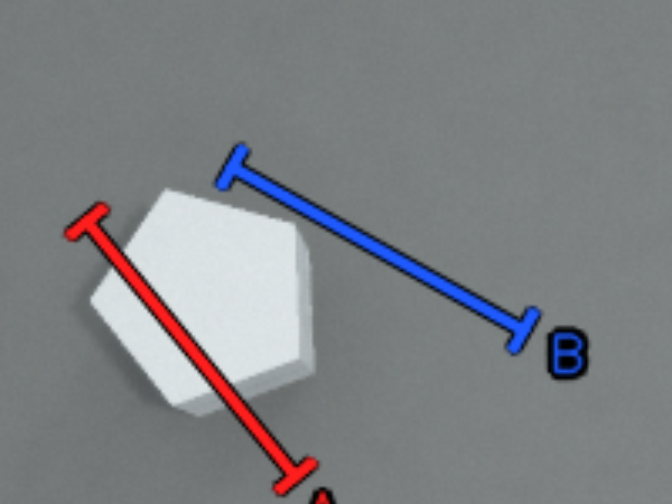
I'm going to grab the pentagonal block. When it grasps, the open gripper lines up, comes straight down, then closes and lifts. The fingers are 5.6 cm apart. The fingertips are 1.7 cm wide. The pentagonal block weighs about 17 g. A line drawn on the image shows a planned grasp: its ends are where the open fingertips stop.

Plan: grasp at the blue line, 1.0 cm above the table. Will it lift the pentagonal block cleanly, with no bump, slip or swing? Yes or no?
No
